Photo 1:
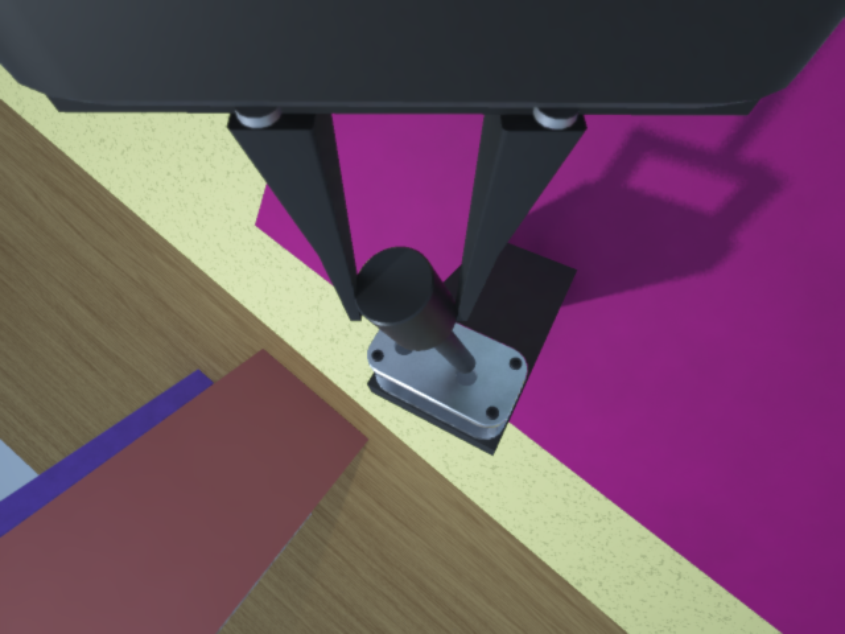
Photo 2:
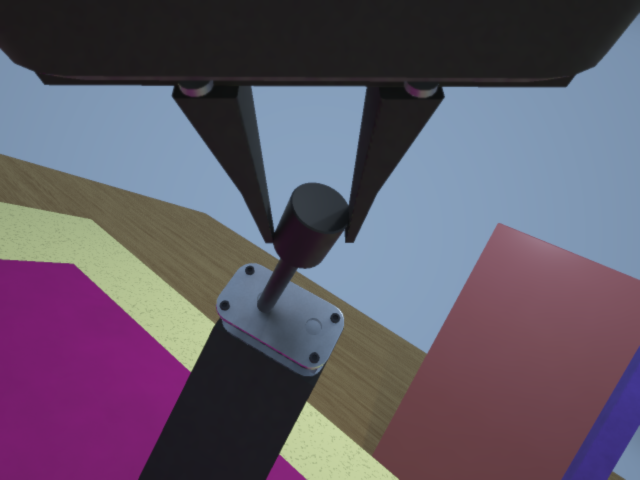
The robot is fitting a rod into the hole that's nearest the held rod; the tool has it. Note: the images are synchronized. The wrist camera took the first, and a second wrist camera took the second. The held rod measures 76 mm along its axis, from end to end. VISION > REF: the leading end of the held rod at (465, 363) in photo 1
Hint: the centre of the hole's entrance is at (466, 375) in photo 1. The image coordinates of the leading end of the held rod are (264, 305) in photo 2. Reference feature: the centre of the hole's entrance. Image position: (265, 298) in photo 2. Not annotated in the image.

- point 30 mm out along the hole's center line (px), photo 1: (468, 345)
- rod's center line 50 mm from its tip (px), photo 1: (426, 321)
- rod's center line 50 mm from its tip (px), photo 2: (296, 250)
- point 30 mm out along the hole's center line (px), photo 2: (263, 273)
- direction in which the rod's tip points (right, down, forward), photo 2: [-0.33, 0.55, 0.77]
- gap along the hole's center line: 2.0 mm
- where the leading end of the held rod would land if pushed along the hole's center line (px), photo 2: (264, 306)
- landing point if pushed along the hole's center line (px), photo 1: (465, 365)
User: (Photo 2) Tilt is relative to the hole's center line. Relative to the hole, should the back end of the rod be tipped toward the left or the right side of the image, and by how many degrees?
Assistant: Toward the left side, 14.5 degrees
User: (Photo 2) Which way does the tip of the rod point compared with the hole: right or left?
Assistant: Left
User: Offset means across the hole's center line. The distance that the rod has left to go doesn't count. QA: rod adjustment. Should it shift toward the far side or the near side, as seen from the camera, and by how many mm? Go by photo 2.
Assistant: Far side, 3.9 mm
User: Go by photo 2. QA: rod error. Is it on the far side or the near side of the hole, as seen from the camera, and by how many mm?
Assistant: Near side, 3.9 mm
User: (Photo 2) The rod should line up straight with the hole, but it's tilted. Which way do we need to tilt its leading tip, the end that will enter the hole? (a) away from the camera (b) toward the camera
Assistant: a
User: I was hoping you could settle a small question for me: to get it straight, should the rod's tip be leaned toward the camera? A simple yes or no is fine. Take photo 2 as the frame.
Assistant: No
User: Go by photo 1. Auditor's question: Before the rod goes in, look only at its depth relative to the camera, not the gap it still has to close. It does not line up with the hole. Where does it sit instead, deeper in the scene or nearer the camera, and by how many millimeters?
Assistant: Deeper in the scene, 3.9 mm
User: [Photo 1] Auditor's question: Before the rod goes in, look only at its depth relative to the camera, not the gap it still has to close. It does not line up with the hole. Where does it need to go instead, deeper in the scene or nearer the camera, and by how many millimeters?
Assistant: Nearer the camera, 3.9 mm
